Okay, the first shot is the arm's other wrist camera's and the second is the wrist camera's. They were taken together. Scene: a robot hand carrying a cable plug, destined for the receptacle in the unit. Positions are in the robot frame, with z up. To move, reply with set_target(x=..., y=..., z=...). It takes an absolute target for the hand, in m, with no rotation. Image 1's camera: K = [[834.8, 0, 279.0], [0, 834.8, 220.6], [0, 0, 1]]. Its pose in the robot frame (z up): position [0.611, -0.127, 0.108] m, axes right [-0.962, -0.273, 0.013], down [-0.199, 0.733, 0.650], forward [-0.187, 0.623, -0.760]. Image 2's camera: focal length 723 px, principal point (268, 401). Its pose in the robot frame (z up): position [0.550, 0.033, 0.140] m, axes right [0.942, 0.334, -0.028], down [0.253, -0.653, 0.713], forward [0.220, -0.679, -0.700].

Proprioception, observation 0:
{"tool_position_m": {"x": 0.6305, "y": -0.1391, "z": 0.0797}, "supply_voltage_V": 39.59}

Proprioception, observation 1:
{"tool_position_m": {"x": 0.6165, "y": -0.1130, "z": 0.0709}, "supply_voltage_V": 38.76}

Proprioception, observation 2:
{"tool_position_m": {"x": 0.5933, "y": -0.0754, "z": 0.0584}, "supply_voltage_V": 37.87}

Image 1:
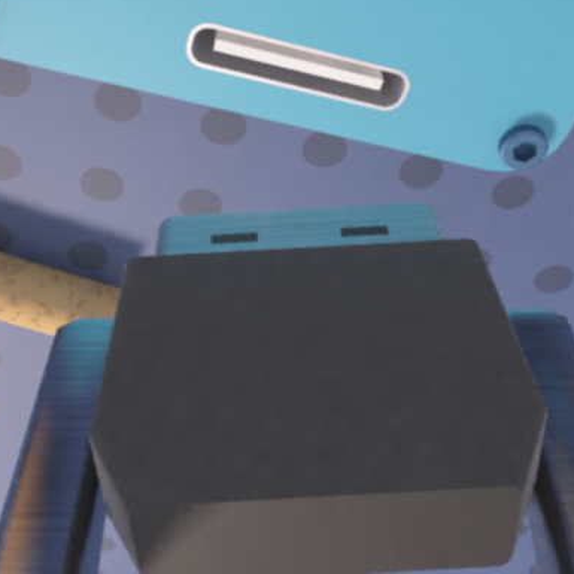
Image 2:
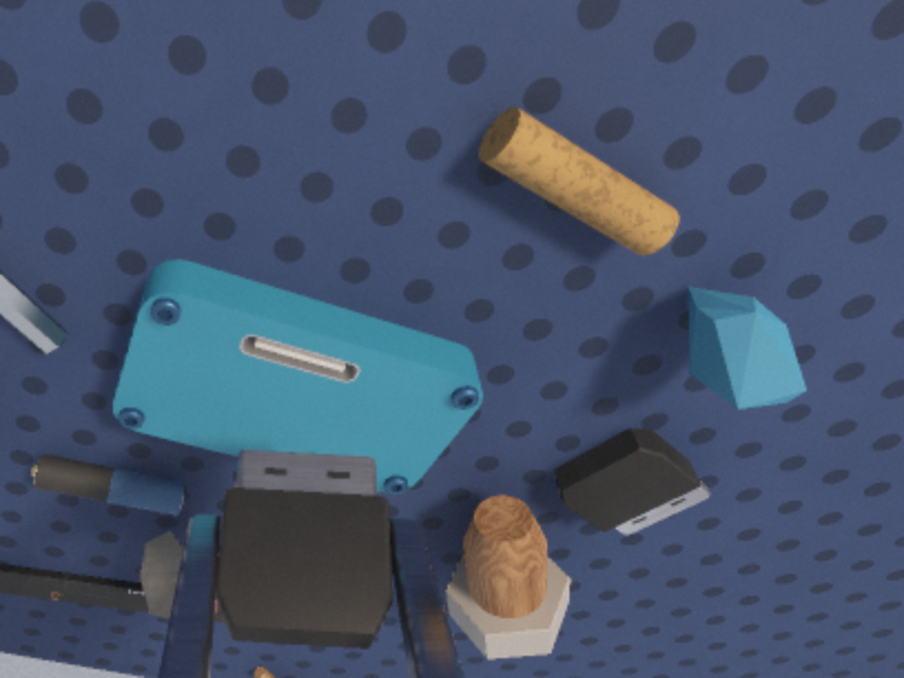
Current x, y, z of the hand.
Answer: {"x": 0.5933, "y": -0.0754, "z": 0.0584}
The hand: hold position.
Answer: set_target(x=0.5933, y=-0.0754, z=0.0584)
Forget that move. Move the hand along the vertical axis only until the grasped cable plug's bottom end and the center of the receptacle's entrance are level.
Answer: set_target(x=0.5933, y=-0.0754, z=0.0273)
